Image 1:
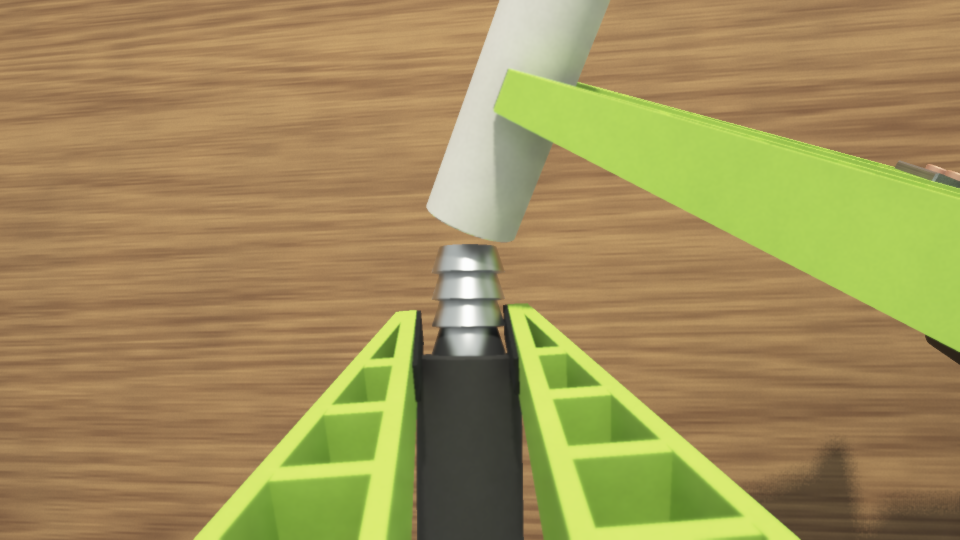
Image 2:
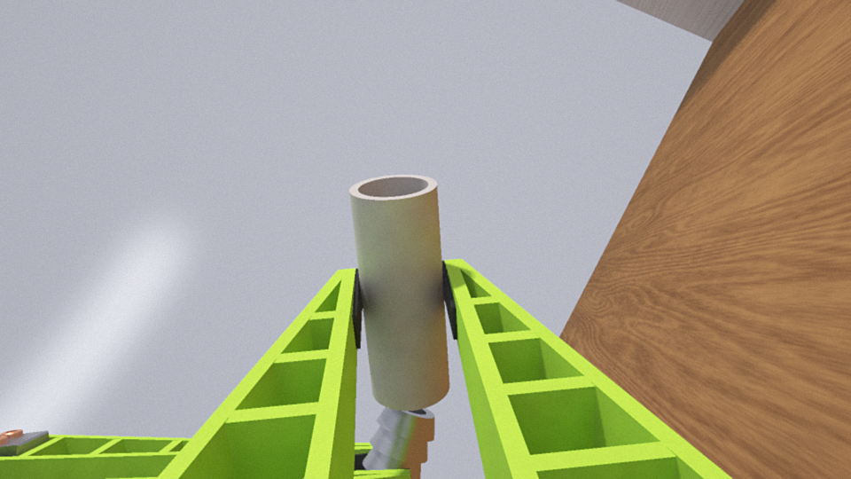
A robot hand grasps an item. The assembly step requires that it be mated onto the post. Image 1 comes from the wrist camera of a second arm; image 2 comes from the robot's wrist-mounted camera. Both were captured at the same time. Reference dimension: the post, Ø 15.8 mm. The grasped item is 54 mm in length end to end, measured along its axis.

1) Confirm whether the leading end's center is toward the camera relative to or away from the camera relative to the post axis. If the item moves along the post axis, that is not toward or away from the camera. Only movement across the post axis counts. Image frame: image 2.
toward

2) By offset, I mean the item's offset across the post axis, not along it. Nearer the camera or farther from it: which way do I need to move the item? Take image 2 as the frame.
Farther from it.

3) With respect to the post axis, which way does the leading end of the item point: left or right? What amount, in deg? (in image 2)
right, 19°

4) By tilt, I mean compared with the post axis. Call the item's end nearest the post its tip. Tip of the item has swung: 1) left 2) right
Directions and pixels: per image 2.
2

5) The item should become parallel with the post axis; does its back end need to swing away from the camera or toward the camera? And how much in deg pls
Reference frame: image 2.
away, 24°

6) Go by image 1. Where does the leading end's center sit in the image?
(470, 222)

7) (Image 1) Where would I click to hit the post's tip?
(467, 247)

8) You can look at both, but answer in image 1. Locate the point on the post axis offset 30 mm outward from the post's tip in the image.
(466, 110)

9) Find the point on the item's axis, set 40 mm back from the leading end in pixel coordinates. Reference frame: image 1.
(540, 38)

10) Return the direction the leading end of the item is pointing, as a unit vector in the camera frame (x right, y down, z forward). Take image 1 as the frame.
[-0.35, 0.89, 0.29]

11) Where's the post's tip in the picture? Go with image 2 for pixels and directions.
(412, 408)

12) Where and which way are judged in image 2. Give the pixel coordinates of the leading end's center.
(411, 388)

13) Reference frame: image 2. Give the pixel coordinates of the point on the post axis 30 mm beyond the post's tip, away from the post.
(448, 298)

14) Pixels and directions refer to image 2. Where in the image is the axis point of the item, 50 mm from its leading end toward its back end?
(394, 203)

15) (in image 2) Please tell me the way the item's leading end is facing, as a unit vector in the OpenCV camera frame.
[0.07, 0.93, 0.36]

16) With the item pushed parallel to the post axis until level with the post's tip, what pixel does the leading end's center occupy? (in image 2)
(404, 406)

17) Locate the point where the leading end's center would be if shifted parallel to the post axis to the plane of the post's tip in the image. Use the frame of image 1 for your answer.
(470, 246)

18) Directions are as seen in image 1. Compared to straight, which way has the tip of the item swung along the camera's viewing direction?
Away from the camera

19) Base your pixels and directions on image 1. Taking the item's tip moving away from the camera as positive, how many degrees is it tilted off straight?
23°

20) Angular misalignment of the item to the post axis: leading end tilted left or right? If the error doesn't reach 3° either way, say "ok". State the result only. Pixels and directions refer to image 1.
left

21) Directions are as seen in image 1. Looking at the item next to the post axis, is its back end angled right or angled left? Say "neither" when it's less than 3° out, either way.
right
